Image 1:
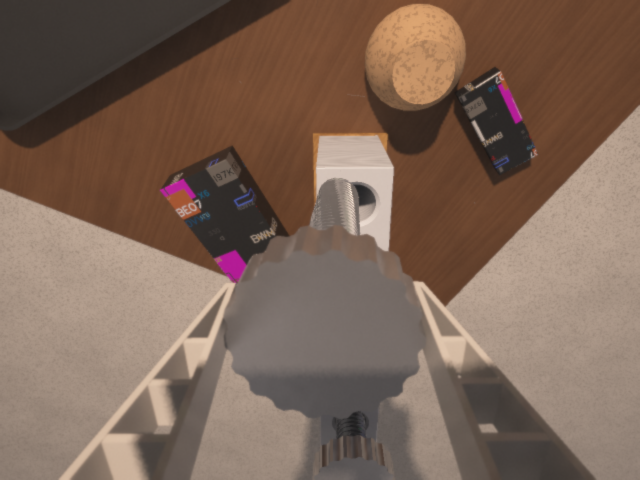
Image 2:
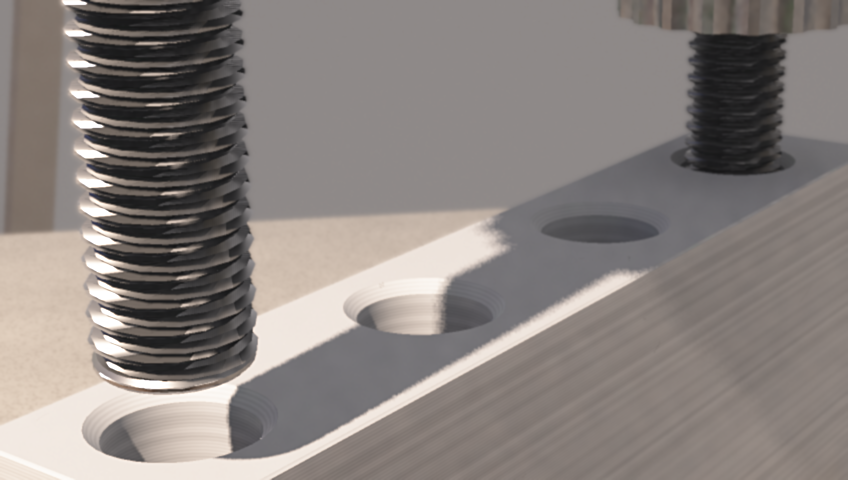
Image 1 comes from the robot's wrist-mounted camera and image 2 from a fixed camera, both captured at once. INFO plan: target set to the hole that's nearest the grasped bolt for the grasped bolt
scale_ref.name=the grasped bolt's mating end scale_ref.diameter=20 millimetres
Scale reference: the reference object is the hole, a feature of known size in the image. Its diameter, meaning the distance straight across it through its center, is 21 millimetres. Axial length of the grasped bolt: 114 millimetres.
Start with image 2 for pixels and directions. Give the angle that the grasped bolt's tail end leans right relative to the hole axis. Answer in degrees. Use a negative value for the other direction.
0.4
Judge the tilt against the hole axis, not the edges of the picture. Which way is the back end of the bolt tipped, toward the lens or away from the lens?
Toward the lens
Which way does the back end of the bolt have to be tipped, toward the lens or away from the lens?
Away from the lens
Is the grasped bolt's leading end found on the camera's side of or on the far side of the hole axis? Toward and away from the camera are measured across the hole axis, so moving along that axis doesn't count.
Camera's side
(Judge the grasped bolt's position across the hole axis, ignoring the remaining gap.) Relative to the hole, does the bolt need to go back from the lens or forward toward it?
Back from the lens, 13.3 mm.
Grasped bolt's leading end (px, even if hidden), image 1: (337, 197)
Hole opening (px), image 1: (356, 205)
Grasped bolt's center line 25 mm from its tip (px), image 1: (336, 214)
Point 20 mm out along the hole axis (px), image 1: (358, 219)
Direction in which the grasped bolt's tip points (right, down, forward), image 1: [0.07, -0.39, 0.92]
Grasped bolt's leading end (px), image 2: (175, 360)
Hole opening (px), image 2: (180, 420)
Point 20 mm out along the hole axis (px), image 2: (170, 273)
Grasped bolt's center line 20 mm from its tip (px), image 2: (165, 200)
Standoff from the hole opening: 13.7 mm
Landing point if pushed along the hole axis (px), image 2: (182, 465)
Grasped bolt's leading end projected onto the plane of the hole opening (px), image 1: (337, 188)
